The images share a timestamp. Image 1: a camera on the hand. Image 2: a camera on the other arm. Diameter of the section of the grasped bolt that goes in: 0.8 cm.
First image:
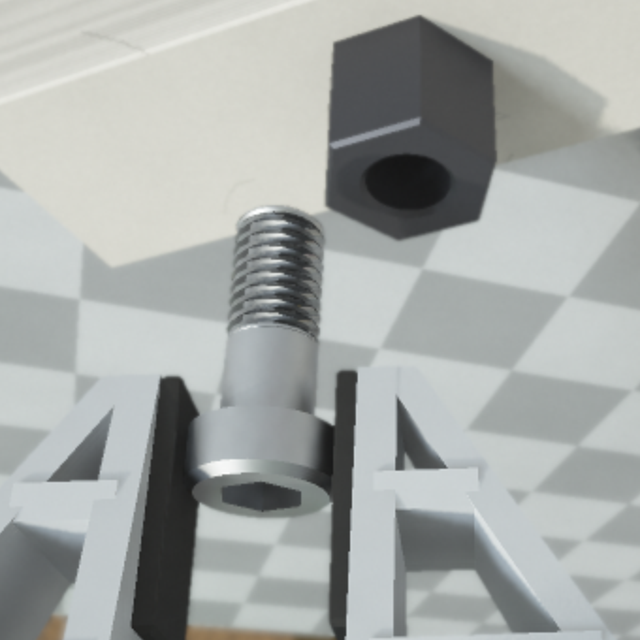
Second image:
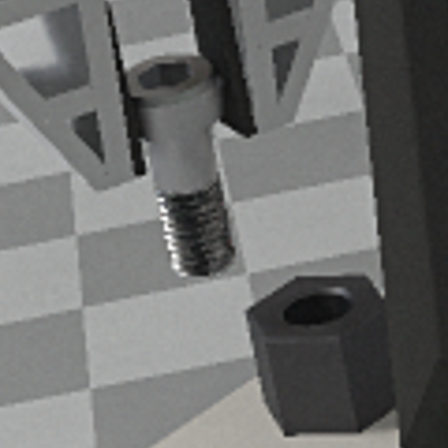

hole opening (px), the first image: (408, 187)
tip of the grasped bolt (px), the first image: (281, 229)
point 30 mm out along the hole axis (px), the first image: (407, 469)
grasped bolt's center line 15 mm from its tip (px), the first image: (270, 381)
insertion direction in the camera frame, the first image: [-0.02, -0.90, 0.44]
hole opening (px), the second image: (316, 306)
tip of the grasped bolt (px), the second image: (204, 262)
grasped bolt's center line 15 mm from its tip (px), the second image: (181, 153)
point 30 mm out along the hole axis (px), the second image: (270, 78)
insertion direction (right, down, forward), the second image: [0.22, 0.92, 0.33]
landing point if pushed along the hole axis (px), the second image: (218, 323)
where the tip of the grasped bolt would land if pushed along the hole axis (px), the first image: (286, 156)

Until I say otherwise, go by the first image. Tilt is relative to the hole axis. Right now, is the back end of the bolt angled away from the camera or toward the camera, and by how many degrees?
Away from the camera, 4 degrees

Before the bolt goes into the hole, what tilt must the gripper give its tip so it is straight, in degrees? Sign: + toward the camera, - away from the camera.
-4°

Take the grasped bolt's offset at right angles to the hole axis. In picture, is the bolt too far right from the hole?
No

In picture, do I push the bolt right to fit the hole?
Yes

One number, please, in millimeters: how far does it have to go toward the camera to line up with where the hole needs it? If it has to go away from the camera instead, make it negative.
-3.2 mm
